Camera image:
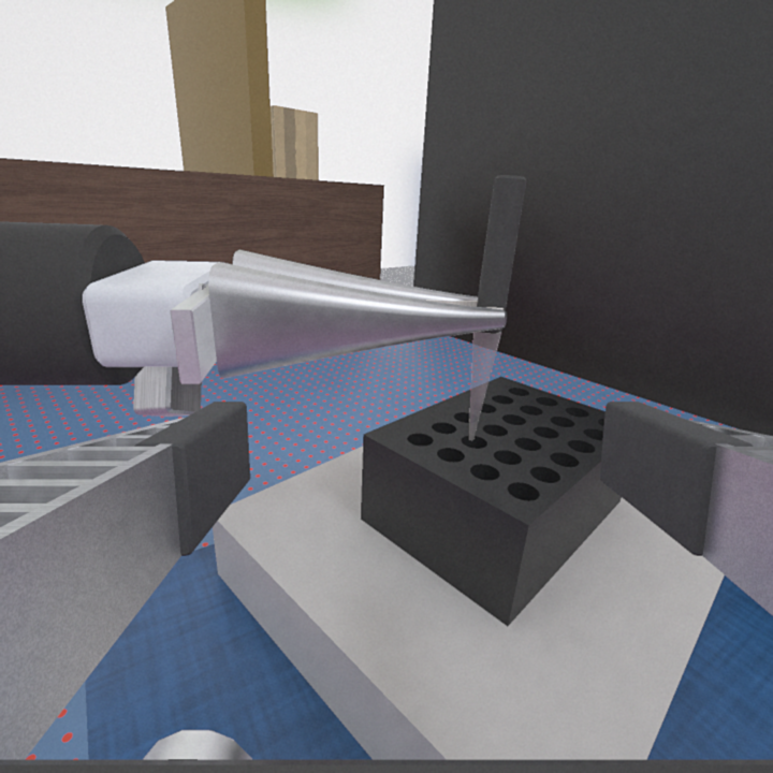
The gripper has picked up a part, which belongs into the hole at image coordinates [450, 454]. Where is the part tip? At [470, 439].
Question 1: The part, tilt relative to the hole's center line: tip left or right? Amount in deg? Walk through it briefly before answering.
Tip at [470, 439]
50 mm back along its center line: [487, 327]
If it were straight, that would be at [485, 328]
The difference has a component of 1.9 px right
At about 2.55 px/mm, that's 1.9 / 2.55 = 0.7 mm
Its upper end leans asin(0.7 / 50) = 1° that way, so its tip points left
Answer: Left, 1°
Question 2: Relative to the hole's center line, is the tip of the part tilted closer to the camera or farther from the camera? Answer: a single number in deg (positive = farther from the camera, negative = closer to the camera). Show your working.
Tip at [470, 439]
50 mm back along its center line: [487, 327]
If it were straight, that would be at [485, 328]
The difference has a component of 1.4 px farther from the camera
At about 0.63 px/mm, that's 1.4 / 0.63 = 2.2 mm
Its upper end leans asin(2.2 / 50) = 3° that way, so its tip points closer to the camera
Answer: -3
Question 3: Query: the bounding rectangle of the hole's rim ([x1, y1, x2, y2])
[436, 447, 464, 462]
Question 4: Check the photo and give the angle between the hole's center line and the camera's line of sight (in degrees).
60°
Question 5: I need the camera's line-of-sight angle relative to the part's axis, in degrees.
64°
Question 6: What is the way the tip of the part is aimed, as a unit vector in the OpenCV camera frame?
[-0.07, 0.94, 0.35]
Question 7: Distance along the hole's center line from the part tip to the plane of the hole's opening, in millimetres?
8.8 mm
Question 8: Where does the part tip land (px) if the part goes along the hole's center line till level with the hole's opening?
[468, 456]
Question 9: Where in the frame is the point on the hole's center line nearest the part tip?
[452, 437]
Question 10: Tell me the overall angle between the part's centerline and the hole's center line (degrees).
3°
